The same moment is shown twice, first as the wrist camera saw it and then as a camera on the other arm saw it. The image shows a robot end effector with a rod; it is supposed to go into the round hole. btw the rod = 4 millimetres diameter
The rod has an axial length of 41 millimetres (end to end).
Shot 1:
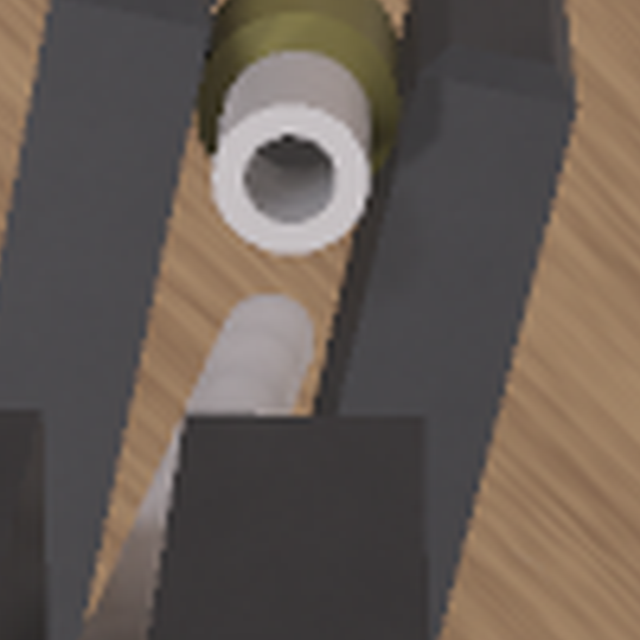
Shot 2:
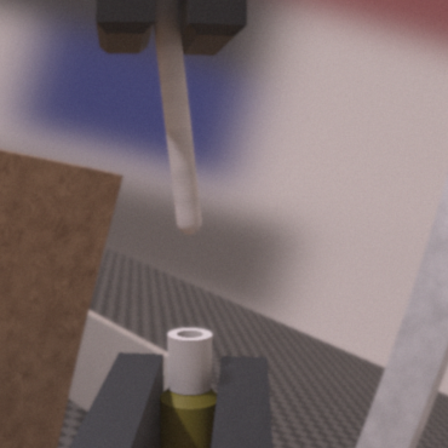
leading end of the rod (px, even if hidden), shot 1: (276, 321)
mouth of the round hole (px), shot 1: (290, 179)
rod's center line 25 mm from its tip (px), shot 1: (165, 584)
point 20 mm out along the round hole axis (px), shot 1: (276, 323)
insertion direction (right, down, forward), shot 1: [0.06, -0.27, 0.96]
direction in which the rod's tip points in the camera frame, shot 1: [0.18, -0.31, 0.93]
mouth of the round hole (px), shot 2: (190, 333)
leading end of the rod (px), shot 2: (190, 233)
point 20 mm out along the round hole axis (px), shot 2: (190, 215)
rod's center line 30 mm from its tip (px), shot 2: (169, 47)
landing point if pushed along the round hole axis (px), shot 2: (190, 335)
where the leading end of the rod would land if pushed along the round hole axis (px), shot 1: (288, 198)
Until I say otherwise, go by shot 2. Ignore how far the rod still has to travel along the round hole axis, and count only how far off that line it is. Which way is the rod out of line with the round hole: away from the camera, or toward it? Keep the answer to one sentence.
It is out of line toward the camera.
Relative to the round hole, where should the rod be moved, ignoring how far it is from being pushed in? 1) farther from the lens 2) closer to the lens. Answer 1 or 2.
1
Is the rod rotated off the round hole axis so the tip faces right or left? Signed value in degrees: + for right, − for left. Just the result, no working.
7
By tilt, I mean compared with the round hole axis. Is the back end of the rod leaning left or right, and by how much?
Left, 7°
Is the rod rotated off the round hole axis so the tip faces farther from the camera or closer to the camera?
farther
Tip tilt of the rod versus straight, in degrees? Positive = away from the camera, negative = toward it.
+4°
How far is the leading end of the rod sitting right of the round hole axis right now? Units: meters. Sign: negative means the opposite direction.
0.0000
